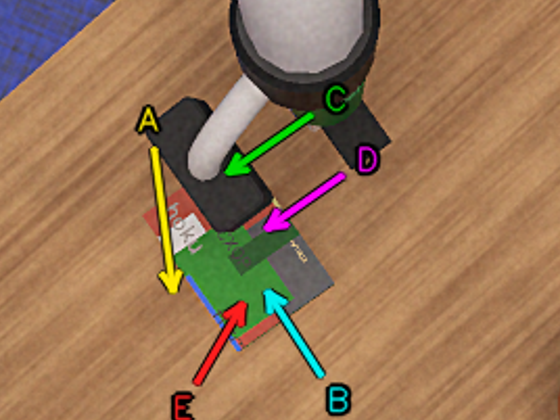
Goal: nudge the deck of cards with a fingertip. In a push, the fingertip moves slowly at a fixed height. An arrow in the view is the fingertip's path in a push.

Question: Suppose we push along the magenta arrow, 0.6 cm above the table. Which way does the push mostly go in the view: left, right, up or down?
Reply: left

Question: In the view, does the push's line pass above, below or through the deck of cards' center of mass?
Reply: Through it

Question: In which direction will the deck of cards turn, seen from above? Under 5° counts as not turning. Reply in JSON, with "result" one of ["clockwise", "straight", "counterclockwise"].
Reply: {"result": "straight"}
